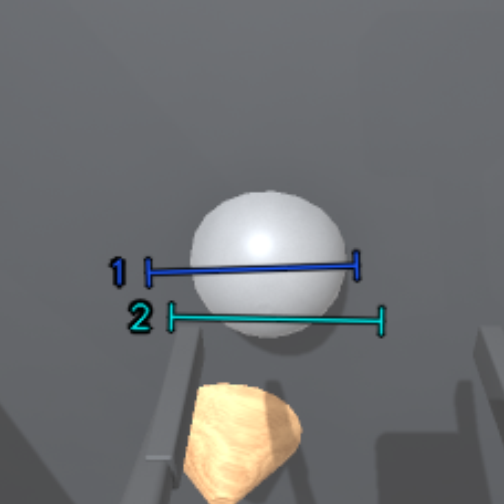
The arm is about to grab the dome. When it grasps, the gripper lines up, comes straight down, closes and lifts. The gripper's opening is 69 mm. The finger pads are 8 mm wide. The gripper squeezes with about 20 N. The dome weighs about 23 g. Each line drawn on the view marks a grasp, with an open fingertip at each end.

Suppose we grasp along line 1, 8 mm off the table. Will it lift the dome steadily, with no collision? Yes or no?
Yes
